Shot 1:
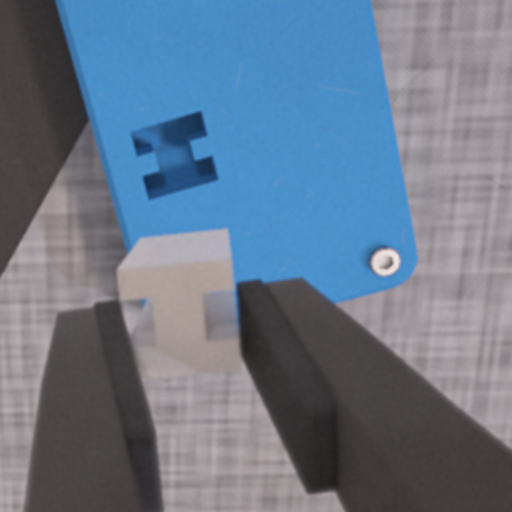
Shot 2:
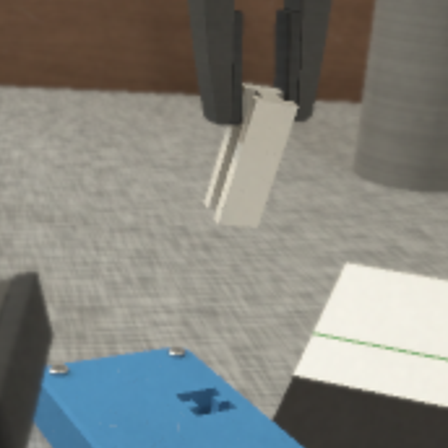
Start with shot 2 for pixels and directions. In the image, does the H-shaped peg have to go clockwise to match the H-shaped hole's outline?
No.
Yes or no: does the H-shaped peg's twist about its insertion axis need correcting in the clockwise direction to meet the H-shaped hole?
No
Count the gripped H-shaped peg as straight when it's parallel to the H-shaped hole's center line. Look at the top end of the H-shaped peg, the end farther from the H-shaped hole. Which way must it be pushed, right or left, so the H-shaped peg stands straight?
Left
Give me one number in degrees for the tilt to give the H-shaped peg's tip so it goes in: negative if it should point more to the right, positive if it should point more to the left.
-11°
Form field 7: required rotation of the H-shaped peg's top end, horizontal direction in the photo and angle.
Left, 11°
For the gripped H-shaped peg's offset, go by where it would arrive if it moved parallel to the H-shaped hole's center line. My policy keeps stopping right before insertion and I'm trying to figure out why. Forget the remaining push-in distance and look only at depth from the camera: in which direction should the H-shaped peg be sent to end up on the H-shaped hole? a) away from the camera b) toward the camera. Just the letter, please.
b
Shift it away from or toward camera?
Toward
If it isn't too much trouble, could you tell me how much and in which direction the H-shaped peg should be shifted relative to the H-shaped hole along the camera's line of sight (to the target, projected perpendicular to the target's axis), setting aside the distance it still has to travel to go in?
5.3 mm toward the camera
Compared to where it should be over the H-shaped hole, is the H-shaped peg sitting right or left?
right
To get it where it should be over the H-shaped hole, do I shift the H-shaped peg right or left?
left
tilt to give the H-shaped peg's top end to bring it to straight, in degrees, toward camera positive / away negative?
-8°
